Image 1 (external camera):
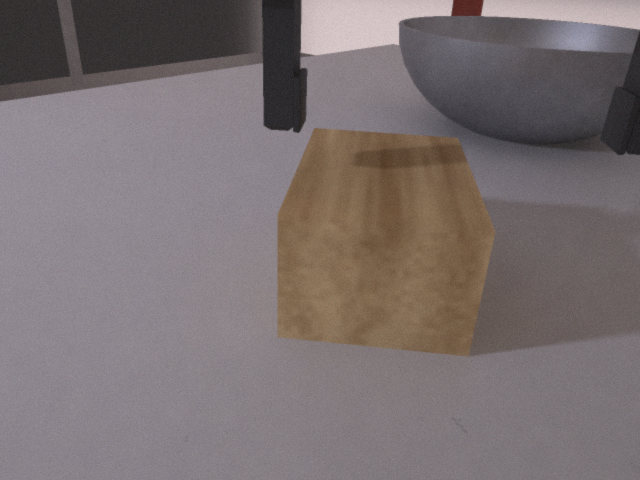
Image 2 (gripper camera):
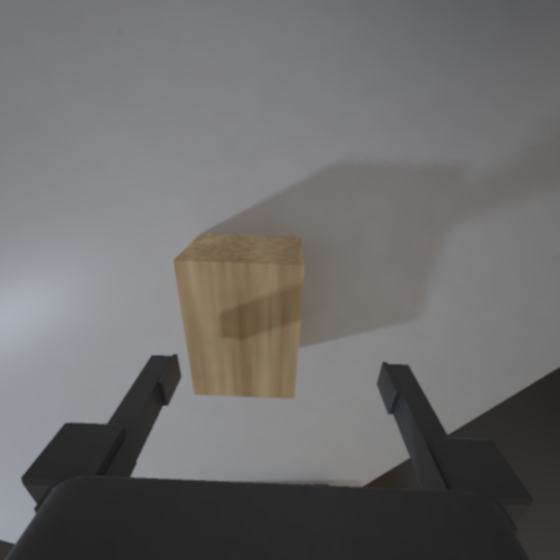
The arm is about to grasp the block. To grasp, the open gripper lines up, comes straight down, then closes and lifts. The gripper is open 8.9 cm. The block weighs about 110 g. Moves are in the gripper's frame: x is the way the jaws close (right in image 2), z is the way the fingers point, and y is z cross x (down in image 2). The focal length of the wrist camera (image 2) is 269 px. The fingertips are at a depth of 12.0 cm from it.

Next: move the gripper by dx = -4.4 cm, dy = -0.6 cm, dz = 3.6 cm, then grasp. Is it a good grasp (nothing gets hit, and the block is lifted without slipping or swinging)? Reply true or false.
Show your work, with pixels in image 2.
Open fingertips: (122, 307) and (281, 313)
Their height above the table: 1.7 cm
Way in: a finger hits the block at (284, 328).
Answer: false
